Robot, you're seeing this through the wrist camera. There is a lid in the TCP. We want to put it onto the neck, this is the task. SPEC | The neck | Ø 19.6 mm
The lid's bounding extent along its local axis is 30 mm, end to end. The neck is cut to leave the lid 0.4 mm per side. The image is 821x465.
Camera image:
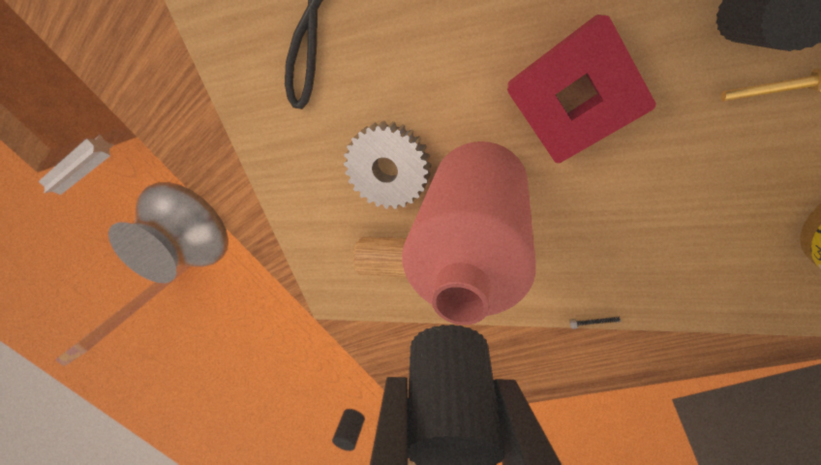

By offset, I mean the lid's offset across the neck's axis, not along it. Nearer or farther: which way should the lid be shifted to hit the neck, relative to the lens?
Nearer
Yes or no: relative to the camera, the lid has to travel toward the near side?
Yes
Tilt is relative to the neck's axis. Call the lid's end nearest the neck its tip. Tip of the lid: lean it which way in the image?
Right
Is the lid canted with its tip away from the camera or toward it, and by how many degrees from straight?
Tip toward the camera, 6°
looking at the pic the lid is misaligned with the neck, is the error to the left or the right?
to the left
